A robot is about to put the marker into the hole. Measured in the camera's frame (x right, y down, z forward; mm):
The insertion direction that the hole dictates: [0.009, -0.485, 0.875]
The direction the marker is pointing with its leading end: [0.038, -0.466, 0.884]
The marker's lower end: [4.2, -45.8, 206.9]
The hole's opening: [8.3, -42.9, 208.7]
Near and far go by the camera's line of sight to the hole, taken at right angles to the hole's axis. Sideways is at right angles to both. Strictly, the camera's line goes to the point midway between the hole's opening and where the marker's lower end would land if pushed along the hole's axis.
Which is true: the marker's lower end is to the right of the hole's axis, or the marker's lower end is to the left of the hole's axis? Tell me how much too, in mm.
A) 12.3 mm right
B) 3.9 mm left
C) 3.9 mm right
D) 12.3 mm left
B
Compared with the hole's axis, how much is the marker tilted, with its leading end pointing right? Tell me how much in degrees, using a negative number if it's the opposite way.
1.6
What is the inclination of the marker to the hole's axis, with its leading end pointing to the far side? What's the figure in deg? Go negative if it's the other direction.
1.3
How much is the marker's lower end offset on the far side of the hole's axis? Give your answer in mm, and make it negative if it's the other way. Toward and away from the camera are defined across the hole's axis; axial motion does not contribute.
-3.7
